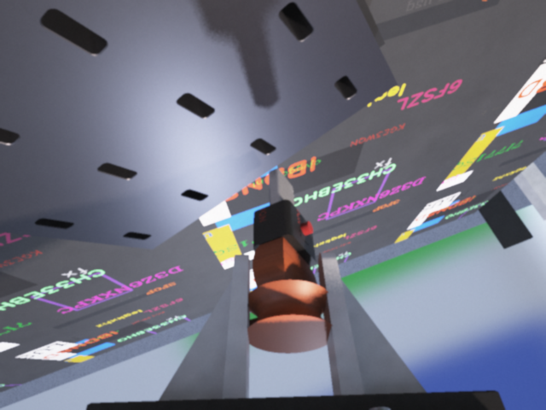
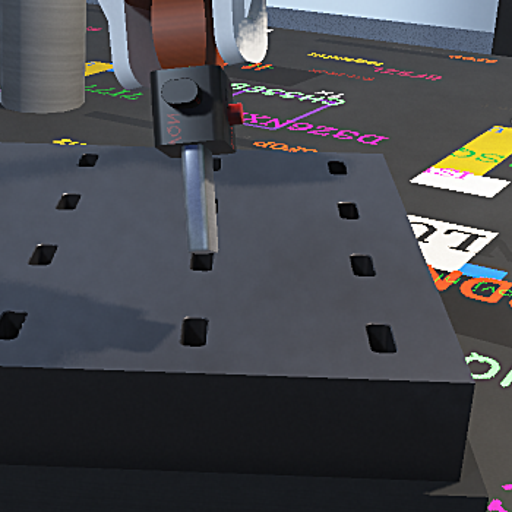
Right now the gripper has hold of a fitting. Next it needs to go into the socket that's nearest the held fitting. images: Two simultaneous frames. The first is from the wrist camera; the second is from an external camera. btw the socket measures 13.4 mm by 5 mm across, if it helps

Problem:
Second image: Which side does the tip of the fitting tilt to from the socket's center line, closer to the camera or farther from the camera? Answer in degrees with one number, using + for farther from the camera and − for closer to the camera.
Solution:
-24
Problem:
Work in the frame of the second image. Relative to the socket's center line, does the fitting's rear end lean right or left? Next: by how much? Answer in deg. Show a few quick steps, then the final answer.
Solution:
Tip at (203, 252)
30 mm back along its center line: (193, 98)
If it were straight, that would be at (206, 100)
The difference has a component of 13.4 px left
At about 5.26 px/mm, that's 13.4 / 5.26 = 2.5 mm
Its rear end leans asin(2.5 / 30) = 5° that way, so its tip points right
So: left, 5 deg
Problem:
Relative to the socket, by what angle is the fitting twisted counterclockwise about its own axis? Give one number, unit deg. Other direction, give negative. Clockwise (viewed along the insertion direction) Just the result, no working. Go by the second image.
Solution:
-7
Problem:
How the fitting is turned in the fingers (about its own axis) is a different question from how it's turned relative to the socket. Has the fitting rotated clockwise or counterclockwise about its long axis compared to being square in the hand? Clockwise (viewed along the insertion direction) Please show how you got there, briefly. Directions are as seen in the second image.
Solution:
Across its tip, its midline runs from (192, 253) to (214, 251)
Square in the fingers, that would run from (195, 253) to (211, 251)
So it's rolled about 29° counterclockwise
So: counterclockwise
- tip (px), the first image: (280, 180)
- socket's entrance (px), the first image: (263, 146)
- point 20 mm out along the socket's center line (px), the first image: (281, 189)
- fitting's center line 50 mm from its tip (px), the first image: (288, 302)
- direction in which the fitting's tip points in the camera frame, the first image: [-0.03, -0.75, 0.66]
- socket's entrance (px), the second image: (194, 331)
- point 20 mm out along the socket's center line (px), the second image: (196, 238)
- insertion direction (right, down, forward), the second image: [-0.02, 0.89, 0.45]
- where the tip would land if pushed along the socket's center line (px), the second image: (201, 329)
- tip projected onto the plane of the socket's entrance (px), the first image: (265, 144)
